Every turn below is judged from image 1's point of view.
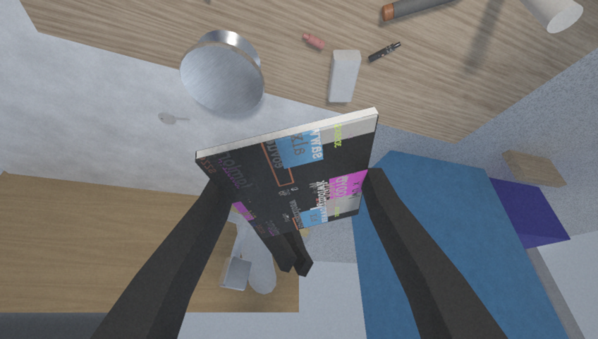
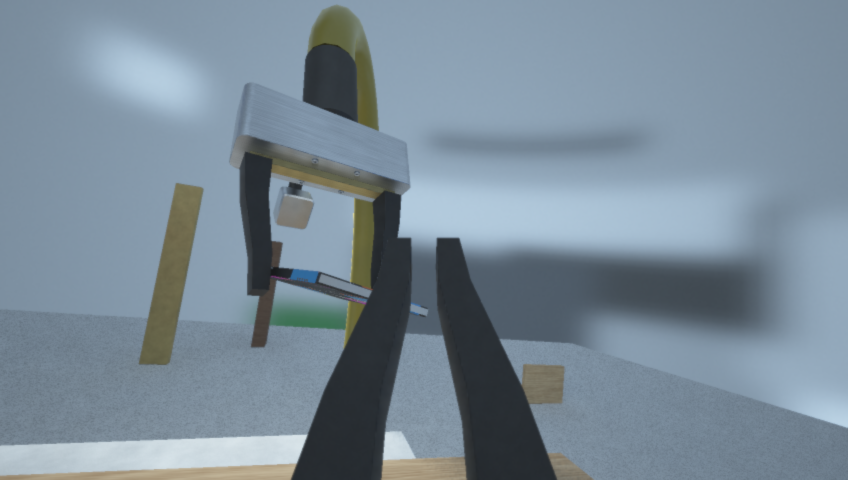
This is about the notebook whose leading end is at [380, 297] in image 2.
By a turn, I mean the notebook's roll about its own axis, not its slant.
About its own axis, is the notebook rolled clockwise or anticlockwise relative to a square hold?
anticlockwise
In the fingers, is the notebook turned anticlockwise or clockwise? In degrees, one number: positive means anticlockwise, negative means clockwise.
+12
